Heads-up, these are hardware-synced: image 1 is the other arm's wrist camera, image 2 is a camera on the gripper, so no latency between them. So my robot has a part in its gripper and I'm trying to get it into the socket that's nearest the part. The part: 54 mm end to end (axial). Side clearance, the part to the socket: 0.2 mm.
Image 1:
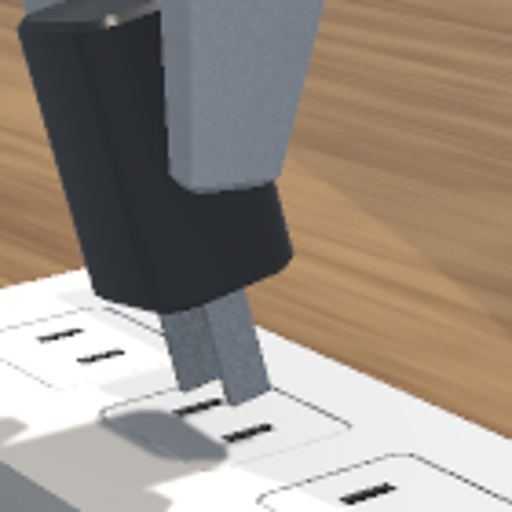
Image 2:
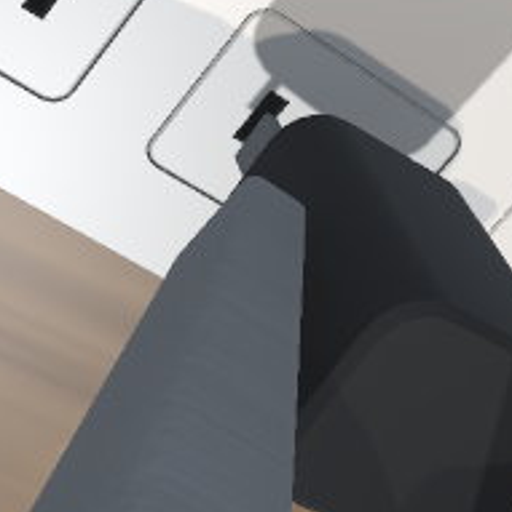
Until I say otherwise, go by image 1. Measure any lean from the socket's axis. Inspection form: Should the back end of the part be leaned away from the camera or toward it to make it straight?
The back end should be leaned 2° toward the camera.
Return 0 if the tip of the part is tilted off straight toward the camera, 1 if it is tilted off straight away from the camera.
0
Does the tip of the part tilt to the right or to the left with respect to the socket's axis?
right
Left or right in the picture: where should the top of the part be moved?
Right
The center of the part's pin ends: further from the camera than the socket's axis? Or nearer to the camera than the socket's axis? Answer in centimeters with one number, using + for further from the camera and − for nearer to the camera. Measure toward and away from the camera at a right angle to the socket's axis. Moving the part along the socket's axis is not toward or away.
-0.08
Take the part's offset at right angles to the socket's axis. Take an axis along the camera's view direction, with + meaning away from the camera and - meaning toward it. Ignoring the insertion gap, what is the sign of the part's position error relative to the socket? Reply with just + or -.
-
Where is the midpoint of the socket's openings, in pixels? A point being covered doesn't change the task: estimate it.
(223, 419)
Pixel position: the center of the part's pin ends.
(225, 392)
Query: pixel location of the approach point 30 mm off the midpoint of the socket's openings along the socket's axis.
(207, 205)
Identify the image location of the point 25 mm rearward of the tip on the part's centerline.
(177, 216)
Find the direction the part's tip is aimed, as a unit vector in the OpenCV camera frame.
[0.24, 0.90, 0.37]
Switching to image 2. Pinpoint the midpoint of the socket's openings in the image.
(305, 147)
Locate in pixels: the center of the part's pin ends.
(300, 161)
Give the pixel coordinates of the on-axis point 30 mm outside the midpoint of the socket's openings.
(316, 290)
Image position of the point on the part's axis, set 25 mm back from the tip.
(354, 270)
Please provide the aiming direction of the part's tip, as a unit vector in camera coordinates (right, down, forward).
[-0.31, -0.45, 0.84]
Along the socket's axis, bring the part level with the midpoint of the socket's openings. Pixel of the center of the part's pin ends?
(298, 143)
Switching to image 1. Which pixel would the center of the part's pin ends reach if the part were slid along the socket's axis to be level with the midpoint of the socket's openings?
(227, 421)
